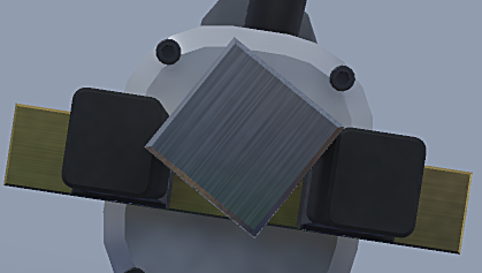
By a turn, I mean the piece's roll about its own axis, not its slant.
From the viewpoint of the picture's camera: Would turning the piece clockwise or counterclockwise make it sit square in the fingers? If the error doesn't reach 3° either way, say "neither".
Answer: counterclockwise
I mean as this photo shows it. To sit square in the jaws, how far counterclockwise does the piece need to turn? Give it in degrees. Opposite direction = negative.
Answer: 31
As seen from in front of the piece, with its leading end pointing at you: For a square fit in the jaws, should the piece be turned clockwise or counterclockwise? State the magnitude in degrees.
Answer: counterclockwise, 31°
